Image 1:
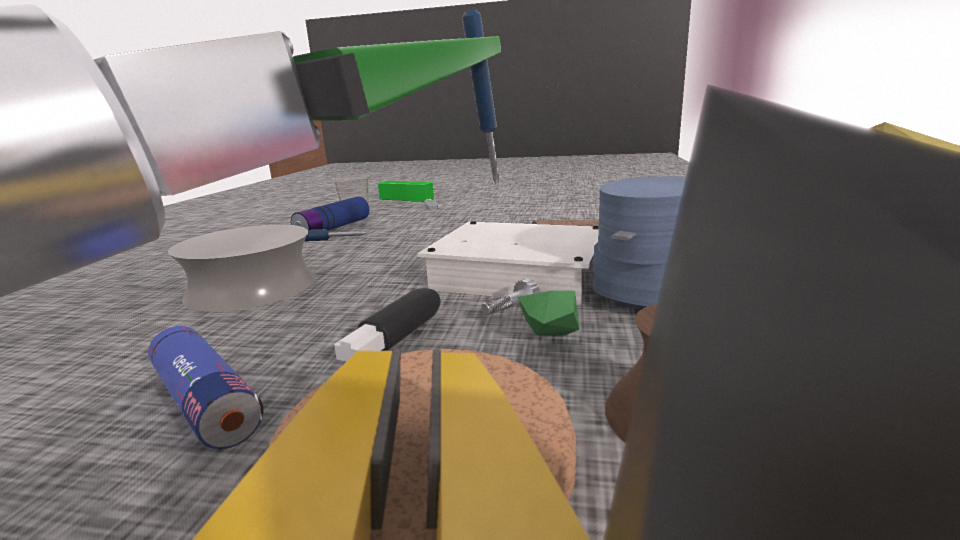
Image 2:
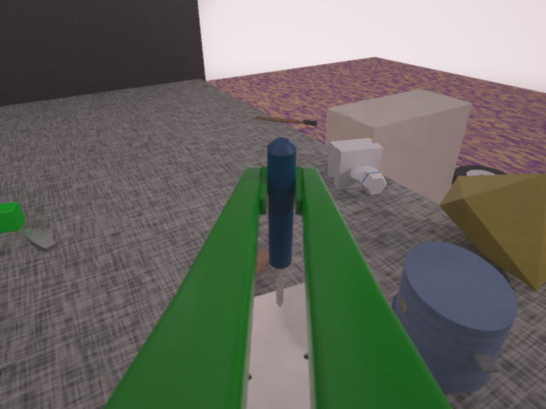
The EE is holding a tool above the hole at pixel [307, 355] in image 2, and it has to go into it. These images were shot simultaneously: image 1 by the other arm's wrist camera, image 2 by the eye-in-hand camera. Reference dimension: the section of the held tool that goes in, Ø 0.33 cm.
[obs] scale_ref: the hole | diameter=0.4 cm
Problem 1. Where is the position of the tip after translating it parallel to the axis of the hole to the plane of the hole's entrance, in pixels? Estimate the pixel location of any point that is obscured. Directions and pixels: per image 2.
(279, 349)

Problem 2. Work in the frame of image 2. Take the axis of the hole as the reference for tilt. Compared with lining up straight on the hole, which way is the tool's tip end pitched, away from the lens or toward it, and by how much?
Away from the lens, 10°

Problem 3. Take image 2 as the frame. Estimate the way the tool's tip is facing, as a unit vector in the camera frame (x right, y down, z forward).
[0.00, 0.75, 0.67]

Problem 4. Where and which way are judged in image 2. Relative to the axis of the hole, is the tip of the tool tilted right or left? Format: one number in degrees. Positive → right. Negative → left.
-1

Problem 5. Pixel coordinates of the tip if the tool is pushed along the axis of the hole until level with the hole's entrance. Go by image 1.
(499, 239)

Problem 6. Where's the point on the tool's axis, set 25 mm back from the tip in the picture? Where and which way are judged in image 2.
(280, 271)

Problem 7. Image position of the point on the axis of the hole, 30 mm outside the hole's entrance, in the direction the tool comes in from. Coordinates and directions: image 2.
(309, 310)

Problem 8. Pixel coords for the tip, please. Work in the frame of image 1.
(497, 188)

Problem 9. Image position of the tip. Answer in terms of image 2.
(279, 307)

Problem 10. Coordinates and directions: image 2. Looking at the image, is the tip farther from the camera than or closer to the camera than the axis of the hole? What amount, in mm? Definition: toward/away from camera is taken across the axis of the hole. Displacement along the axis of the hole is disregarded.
2.6 mm farther

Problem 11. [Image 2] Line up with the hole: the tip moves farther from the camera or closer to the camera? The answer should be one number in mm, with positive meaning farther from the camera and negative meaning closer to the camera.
-2.6

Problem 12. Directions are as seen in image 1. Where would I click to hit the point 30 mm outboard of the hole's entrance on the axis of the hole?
(512, 188)

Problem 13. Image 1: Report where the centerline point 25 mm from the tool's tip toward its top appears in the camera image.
(490, 141)

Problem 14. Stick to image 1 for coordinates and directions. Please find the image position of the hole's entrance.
(514, 244)

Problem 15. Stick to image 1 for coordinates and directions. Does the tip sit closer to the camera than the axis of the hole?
no
